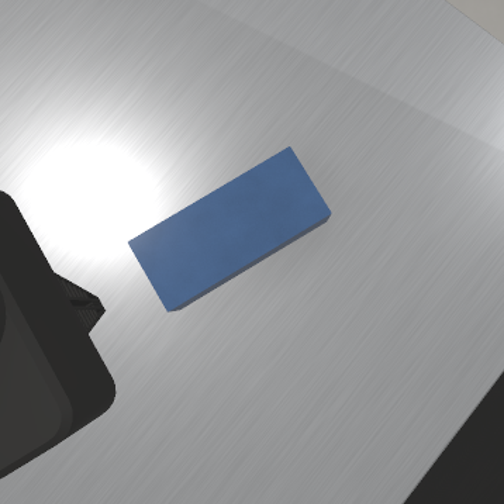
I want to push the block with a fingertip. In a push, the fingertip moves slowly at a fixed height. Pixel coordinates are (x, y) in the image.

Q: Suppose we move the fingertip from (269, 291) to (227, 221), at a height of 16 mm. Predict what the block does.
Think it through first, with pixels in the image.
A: In the image, it goes mostly up.
The center of mass is at (232, 231).
The push's line passes through the center of mass.
Pushing up, through the center of mass, slides it with almost no turn.
Answer: It slides along with almost no turn.
